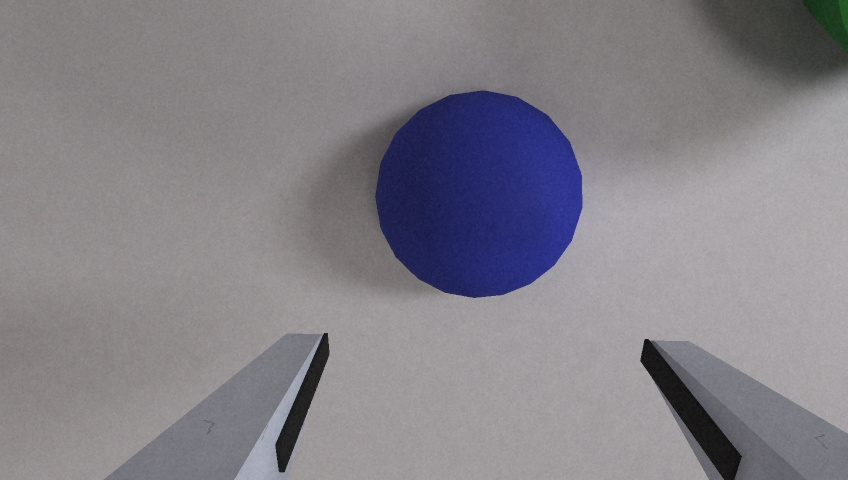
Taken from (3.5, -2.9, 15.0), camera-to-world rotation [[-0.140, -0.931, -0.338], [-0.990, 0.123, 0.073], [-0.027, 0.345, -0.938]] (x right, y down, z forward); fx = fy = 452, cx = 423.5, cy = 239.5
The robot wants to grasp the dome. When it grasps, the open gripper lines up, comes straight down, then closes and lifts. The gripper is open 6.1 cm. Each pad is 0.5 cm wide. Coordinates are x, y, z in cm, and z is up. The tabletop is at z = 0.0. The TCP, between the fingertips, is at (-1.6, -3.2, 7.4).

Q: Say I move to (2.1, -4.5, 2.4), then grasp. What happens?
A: The fingers miss it, and close on air.

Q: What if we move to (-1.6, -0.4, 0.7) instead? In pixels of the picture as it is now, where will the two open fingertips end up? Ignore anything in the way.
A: (293, 242) and (473, 244)

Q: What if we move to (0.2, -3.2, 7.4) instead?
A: (308, 262) and (644, 267)

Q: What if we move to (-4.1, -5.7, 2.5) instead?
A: (460, 316) and (657, 319)

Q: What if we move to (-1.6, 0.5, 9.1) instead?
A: (88, 426) and (455, 435)

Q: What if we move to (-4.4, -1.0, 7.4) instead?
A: (258, 462) and (534, 469)

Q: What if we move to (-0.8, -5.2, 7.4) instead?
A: (422, 296) and (752, 301)

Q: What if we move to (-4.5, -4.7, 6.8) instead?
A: (427, 433) and (699, 440)
